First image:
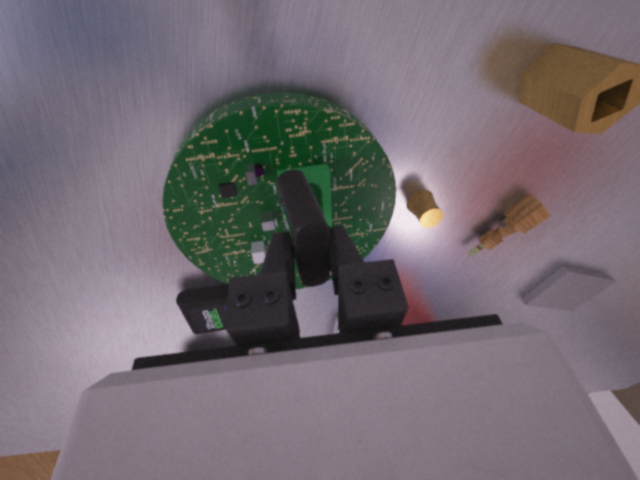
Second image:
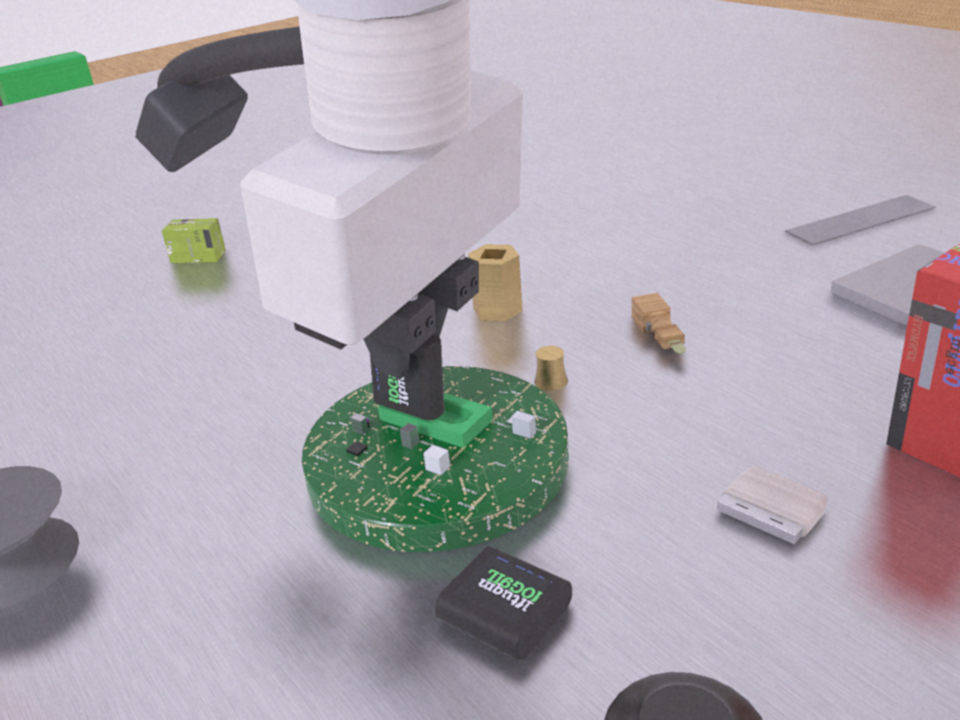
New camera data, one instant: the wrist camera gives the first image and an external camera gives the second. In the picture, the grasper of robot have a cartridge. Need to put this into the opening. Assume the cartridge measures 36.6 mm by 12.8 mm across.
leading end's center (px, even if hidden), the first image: (294, 203)
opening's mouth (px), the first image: (308, 216)
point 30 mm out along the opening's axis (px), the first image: (318, 259)
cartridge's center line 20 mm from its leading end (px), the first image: (304, 229)
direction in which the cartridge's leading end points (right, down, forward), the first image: [-0.27, -0.66, 0.70]
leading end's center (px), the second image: (408, 406)
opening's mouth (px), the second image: (434, 407)
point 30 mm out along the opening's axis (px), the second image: (427, 351)
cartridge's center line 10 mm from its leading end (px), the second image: (407, 387)
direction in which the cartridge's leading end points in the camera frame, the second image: [0.02, 0.89, 0.45]
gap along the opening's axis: 0.8 mm
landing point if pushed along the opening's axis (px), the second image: (408, 408)
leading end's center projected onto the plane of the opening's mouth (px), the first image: (293, 202)
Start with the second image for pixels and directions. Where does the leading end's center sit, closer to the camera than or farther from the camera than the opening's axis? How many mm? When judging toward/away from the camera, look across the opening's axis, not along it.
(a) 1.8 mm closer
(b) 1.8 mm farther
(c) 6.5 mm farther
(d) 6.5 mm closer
b
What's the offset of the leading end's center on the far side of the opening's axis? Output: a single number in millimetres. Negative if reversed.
1.8
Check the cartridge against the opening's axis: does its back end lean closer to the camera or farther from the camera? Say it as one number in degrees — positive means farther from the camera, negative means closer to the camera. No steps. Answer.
4
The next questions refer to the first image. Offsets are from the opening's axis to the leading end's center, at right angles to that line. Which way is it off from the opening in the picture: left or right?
Left
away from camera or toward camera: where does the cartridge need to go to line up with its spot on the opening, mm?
away from camera, 10.5 mm
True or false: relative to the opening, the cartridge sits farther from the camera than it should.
False
